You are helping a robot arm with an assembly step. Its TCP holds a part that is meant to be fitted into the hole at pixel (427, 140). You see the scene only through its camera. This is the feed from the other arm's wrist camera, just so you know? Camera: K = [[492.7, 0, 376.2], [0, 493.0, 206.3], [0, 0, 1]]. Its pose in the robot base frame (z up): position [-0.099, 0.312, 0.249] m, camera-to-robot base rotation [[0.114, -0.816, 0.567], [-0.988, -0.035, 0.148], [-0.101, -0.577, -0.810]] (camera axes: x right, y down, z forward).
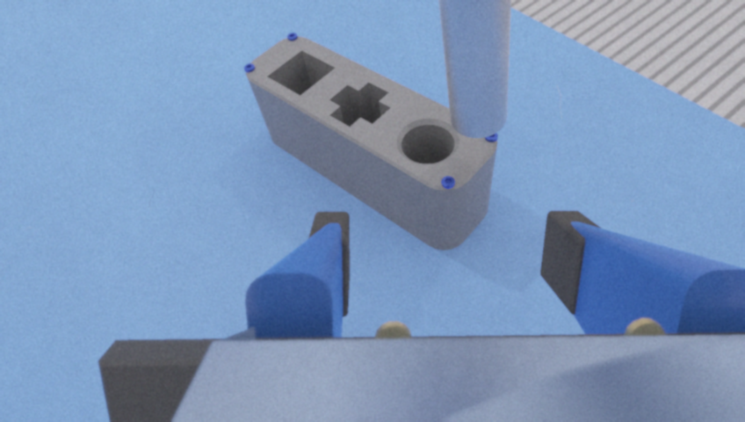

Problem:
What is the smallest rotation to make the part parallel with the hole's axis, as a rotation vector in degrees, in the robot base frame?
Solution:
[5, 2, 0]
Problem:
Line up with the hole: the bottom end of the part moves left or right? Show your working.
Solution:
Tip at (478, 120), hole at (427, 140)
Gap along the axis ≈ 18.4 mm
Pushed straight in, it lands at (475, 151)
Its miss has a component of 48.2 px right
Scale that way ≈ 2.32 px/mm
Offset = 48.2 / 2.32 = 20.8 mm
So: left
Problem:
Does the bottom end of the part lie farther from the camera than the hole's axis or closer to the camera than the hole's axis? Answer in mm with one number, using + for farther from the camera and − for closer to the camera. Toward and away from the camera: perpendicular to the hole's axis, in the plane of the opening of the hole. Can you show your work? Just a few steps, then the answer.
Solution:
Tip at (478, 120), hole at (427, 140)
Gap along the axis ≈ 18.4 mm
Pushed straight in, it lands at (475, 151)
Its miss has a component of 9.9 px closer to the camera
Scale that way ≈ 1.72 px/mm
Offset = 9.9 / 1.72 = 5.8 mm
So: -5.8
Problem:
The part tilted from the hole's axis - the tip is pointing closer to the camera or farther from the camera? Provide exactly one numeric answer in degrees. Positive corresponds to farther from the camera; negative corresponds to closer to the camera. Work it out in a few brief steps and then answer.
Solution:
If it were straight, the part would be seen about 45° from end-on
It's seen about 43° from end-on
Its tail end leans 45 - 43 = 2° closer to the camera, so its tip points farther from the camera
So: 2
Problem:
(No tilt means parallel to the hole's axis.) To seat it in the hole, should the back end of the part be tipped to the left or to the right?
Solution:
right
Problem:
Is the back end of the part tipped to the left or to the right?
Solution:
left
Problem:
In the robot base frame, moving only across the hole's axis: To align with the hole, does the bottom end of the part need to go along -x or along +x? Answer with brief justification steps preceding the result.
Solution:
Move right ≈ -20.8 mm, along [0.00, -1.00, 0.00]
Move farther from the camera ≈ 5.8 mm, along [1.00, 0.00, 0.00]
x: -20.8 × 0.0 + 5.8 × 1.0 = 5.8 mm
So: +x
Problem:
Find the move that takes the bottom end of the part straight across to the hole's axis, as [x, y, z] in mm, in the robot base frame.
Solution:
[5.7, 20.8, 0.0]
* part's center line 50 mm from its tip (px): (474, 11)
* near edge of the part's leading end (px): (478, 137)
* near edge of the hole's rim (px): (426, 161)
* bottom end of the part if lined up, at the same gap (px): (427, 109)
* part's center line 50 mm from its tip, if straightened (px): (489, 6)
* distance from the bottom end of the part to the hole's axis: 21.5 mm
